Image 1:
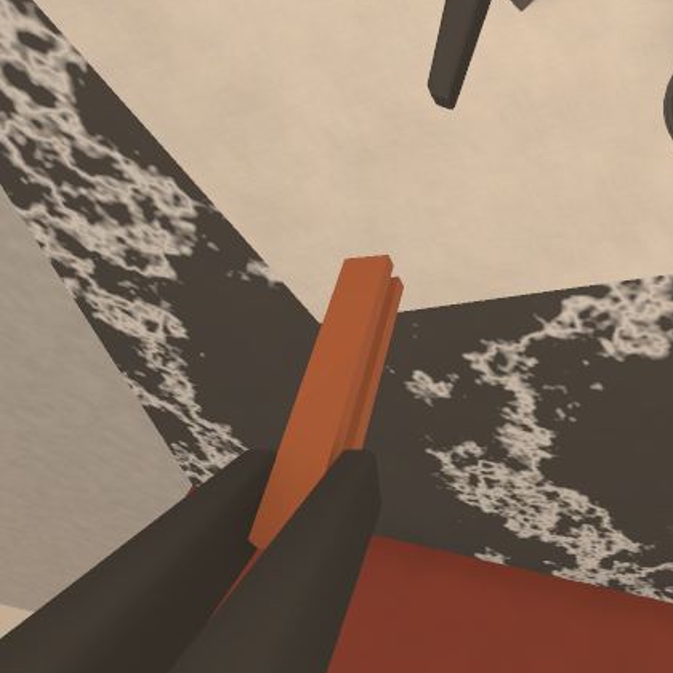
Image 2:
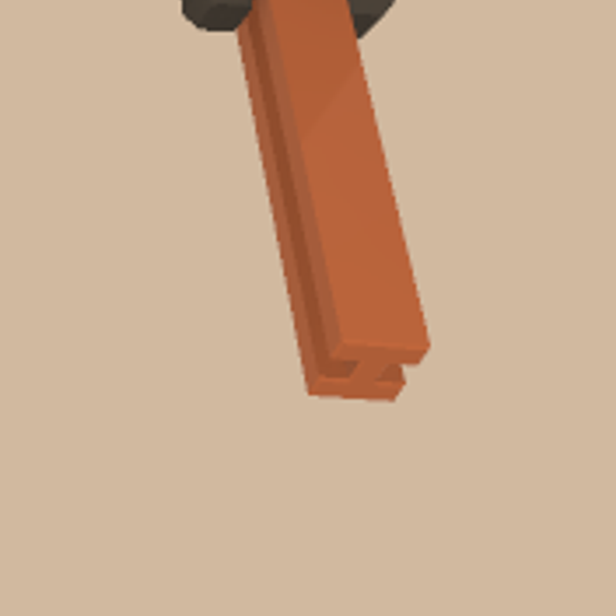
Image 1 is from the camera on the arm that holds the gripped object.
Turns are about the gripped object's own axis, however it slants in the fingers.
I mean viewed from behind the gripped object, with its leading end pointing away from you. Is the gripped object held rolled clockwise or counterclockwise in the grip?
counterclockwise
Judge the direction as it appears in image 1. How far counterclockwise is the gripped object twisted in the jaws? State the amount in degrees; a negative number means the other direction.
7
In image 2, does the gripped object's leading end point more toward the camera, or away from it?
toward
